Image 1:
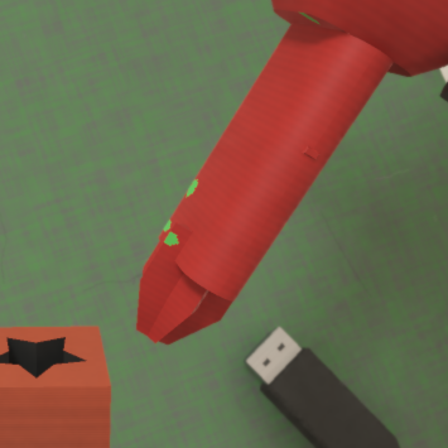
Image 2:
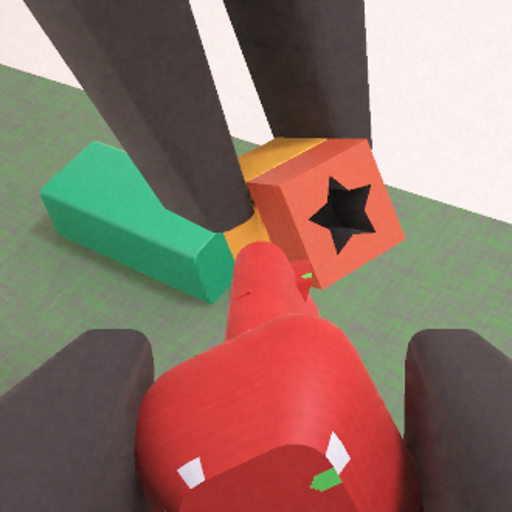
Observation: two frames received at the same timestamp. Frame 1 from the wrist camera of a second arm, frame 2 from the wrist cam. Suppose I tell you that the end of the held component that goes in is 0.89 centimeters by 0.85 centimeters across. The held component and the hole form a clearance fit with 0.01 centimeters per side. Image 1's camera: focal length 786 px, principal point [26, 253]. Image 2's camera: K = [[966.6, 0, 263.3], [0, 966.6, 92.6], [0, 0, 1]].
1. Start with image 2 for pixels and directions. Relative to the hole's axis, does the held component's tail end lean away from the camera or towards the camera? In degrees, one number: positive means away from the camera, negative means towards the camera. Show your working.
Leading end at [278, 273]
30 mm back along its center line: [279, 405]
If it were straight, that would be at [444, 321]
The difference has a component of 119.6 px towards the camera
At about 10.31 px/mm, that's 119.6 / 10.31 = 11.6 mm
Its tail end leans asin(11.6 / 30) = 23° that way, so its leading end points away from the camera
=> -23
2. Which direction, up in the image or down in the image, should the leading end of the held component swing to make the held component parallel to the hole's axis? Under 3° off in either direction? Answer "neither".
Down
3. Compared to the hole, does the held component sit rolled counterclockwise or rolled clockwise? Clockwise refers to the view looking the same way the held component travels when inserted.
Counterclockwise
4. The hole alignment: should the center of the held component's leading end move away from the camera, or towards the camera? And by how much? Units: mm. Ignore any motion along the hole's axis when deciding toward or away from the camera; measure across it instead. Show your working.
Image 2: leading end at [278, 273], hole at [344, 213]
Image 1: leading end at [150, 334], hole at [36, 354]
Let g be the gap along the axis, d the offset away from image 2's camera, and s the offset downward in image 2
s ≈ 8.1 mm
In image 2 it looks -6.3 mm out along the axis: 0.52 g + 0.85 d - 0.06 s = -6.3
In image 1 it looks 1.7 mm out along the axis: 0.91 g + 0.26 d + 0.33 s = 1.7
Solving: g = 1.1 mm, d = -7.5 mm
=> Away, 7.5 mm
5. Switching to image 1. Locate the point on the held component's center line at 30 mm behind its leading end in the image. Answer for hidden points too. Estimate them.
[335, 48]
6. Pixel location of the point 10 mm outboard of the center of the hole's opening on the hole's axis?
[35, 252]
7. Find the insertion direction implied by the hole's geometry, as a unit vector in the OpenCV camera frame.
[0.01, 0.95, 0.30]
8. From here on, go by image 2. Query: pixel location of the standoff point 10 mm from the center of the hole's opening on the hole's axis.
[393, 220]
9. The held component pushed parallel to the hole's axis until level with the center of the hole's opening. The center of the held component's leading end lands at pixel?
[274, 272]
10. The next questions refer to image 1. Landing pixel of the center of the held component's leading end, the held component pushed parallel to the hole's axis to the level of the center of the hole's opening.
[150, 345]
